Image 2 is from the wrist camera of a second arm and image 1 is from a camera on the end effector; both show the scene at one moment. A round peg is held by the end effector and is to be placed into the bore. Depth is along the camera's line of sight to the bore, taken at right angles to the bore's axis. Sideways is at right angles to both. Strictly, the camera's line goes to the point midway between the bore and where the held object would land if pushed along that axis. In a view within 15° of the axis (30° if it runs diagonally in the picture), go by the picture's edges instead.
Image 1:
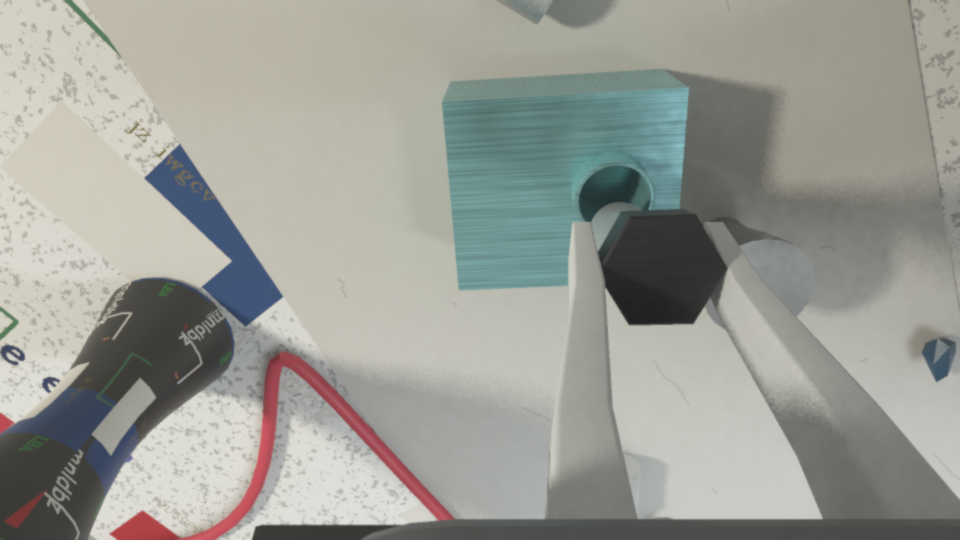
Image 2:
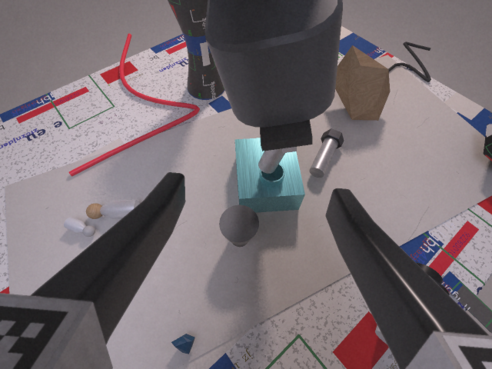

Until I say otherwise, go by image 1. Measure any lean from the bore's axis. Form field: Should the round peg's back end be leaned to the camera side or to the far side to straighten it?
The back end should be leaned 14° to the far side.

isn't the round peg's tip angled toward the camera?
no

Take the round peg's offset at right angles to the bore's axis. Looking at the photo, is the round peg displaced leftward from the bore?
Yes

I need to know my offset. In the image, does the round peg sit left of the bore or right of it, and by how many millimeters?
Left of it, 3 mm

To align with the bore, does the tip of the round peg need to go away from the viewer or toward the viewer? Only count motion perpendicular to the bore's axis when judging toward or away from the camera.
Toward

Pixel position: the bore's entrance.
(614, 200)

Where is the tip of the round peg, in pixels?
(618, 231)

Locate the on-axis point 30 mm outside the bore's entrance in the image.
(632, 239)

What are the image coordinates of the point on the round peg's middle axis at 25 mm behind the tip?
(633, 244)

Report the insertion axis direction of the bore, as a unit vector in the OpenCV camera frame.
[0.03, -0.44, 0.90]

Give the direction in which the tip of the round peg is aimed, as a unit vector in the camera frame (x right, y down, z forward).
[0.07, -0.19, 0.98]

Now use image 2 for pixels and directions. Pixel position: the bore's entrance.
(272, 171)

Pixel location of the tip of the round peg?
(266, 165)

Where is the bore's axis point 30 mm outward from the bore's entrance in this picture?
(275, 152)

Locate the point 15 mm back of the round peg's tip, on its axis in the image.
(272, 156)

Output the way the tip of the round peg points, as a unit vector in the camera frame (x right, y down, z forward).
[-0.26, 0.51, 0.82]

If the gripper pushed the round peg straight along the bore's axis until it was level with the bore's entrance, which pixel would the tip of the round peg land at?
(266, 171)

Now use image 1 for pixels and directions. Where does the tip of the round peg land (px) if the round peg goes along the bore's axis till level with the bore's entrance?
(613, 218)
